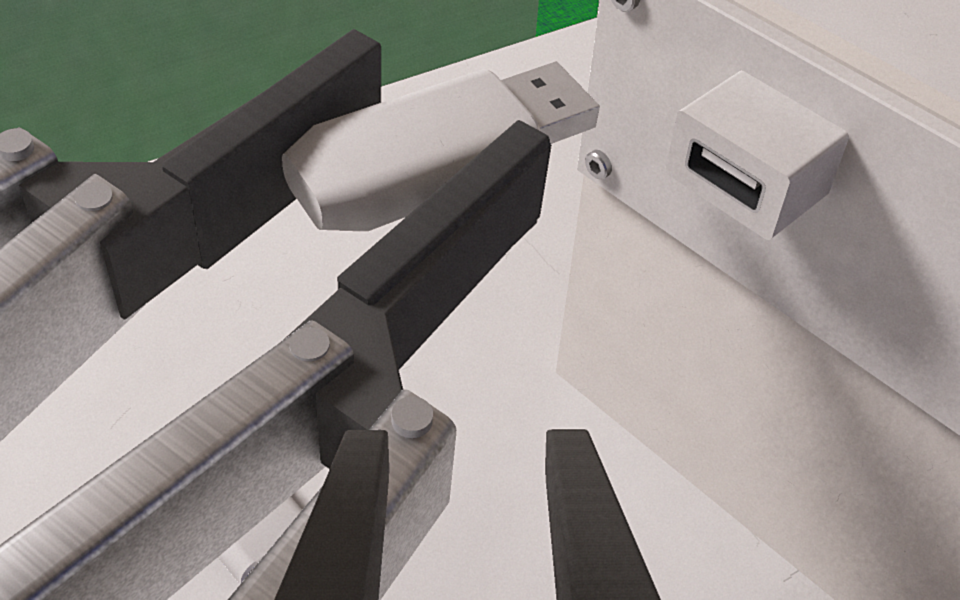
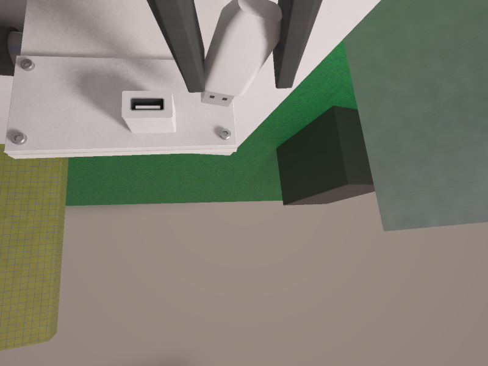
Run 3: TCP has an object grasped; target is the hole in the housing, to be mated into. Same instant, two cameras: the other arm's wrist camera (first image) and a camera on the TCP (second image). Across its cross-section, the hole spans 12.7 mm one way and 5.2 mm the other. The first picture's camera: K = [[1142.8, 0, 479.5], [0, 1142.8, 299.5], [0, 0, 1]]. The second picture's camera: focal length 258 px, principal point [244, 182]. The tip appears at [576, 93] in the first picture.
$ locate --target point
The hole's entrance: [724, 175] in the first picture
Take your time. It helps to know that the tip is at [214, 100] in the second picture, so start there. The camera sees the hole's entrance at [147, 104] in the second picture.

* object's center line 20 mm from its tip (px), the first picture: [465, 133]
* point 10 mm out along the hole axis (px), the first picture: [679, 207]
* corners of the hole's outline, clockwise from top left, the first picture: [693, 139], [763, 184], [755, 211], [686, 166]
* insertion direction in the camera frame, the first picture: [0.72, -0.50, 0.48]
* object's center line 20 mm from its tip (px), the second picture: [229, 70]
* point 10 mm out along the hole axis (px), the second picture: [142, 89]
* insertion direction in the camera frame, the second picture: [-0.15, 0.24, 0.96]
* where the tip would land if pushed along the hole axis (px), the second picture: [214, 102]
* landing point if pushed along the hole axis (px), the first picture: [582, 89]
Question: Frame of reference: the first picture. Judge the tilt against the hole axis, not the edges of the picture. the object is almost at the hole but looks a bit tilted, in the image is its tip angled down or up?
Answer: its tip is angled down.
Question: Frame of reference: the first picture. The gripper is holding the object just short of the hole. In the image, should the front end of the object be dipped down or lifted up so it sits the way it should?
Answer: up
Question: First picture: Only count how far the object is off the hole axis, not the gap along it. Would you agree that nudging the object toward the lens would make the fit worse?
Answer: No
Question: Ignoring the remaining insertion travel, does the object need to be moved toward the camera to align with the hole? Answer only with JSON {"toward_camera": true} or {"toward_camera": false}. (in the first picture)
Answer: {"toward_camera": true}
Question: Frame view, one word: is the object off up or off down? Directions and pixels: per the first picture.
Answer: up
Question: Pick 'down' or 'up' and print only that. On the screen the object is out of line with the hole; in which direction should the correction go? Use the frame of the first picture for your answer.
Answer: down
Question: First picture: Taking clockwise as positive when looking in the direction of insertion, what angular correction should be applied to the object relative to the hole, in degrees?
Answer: -2.7°
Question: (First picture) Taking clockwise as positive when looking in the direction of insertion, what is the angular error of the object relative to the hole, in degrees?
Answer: 2.7°
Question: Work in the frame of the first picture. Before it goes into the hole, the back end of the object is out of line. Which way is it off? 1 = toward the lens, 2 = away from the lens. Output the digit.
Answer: 2
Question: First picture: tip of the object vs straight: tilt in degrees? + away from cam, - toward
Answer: -6.6°
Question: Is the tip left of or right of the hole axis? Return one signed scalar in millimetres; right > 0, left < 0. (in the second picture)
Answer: 27.5
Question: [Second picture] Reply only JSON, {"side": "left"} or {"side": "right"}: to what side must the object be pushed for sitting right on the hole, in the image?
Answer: {"side": "left"}
